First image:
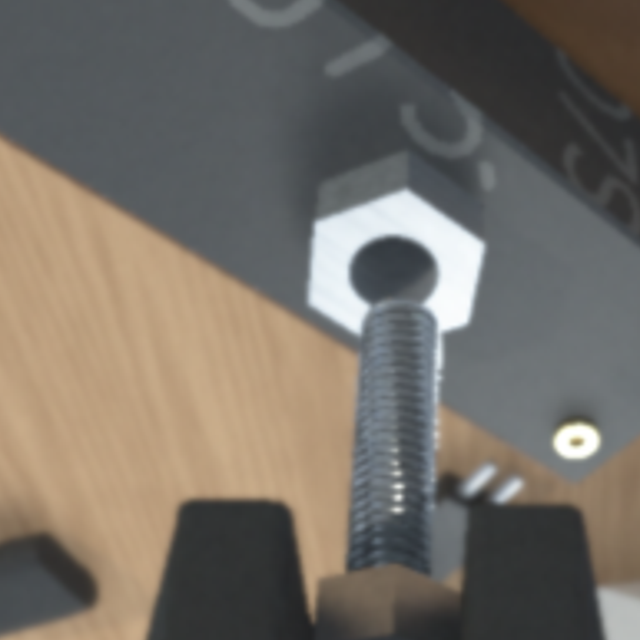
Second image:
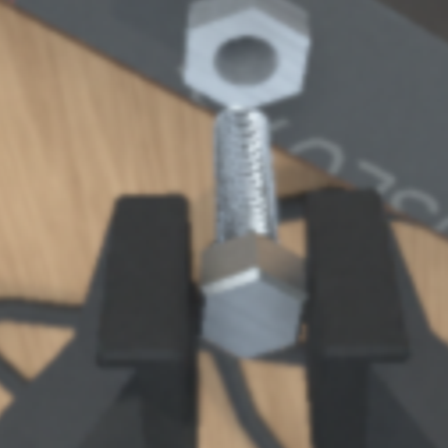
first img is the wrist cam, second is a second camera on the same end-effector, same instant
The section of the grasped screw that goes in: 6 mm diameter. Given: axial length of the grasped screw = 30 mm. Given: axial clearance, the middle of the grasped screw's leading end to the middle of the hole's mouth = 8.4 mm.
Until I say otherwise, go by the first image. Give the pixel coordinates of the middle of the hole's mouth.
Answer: (393, 274)
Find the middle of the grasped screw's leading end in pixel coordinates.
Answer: (400, 325)
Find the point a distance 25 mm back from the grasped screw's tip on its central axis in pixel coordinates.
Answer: (385, 618)
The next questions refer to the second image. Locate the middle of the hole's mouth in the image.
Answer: (246, 61)
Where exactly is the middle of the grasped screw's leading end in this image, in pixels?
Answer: (240, 126)
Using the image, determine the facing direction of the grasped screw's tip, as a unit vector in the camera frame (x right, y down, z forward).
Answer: [0.02, -0.52, 0.86]
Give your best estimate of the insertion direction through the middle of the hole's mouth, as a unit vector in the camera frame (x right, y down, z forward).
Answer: [0.02, -0.62, 0.78]
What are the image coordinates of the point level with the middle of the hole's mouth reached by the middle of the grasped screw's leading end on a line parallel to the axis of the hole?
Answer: (239, 76)
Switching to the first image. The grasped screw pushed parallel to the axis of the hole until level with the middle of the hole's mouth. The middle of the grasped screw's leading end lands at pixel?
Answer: (403, 251)
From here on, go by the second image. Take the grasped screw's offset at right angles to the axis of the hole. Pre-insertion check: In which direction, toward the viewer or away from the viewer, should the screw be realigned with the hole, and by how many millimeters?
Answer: Toward the viewer, 2.1 mm
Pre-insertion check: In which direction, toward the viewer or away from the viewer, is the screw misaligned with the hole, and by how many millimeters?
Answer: Away from the viewer, 2.1 mm
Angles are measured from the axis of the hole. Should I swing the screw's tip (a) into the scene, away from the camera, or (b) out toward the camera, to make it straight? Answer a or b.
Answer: b
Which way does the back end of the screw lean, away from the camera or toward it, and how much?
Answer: Toward the camera, 8 degrees.
